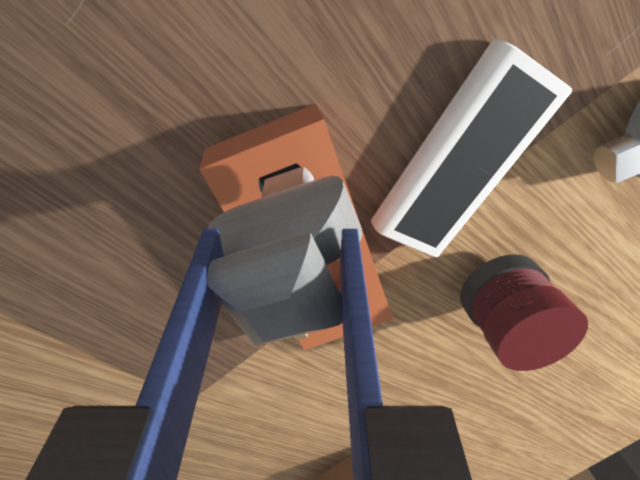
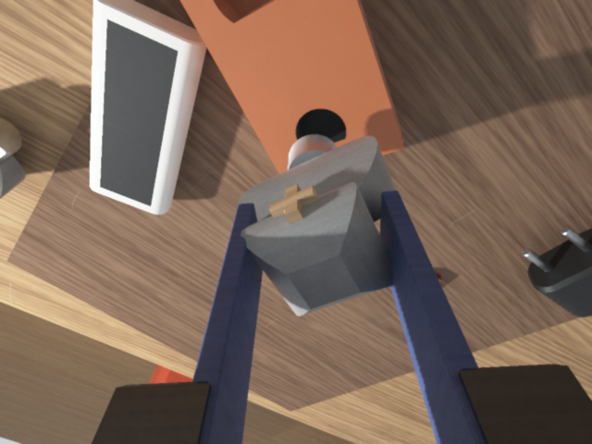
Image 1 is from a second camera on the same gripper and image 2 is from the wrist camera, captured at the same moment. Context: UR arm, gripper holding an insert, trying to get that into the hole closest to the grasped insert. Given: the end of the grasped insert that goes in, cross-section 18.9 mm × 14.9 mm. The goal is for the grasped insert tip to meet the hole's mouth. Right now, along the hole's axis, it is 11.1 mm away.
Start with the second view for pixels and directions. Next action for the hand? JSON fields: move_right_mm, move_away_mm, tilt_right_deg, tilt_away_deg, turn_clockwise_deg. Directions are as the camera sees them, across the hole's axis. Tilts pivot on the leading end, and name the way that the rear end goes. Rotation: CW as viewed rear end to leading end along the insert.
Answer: {"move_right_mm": 1.1, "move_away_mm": -4.8, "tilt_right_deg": -6, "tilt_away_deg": 6, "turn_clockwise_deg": 2}

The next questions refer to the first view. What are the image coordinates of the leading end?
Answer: (289, 184)

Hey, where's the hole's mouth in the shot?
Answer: (283, 182)

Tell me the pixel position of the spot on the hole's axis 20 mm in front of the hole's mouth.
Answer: (286, 206)

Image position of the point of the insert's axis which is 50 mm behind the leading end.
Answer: (280, 276)

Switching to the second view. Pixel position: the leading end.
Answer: (313, 157)

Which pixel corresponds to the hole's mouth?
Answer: (320, 133)

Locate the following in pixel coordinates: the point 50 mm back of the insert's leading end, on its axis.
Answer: (320, 239)

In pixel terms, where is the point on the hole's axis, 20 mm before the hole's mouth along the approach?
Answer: (316, 159)

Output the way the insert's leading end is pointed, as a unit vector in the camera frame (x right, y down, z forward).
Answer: [0.01, -0.57, 0.82]

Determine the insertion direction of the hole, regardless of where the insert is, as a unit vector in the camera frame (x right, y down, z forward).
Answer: [0.14, -0.64, 0.76]

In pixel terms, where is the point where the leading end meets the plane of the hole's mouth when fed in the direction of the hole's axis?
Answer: (316, 143)

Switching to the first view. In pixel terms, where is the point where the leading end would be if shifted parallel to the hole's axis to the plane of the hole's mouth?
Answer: (287, 172)
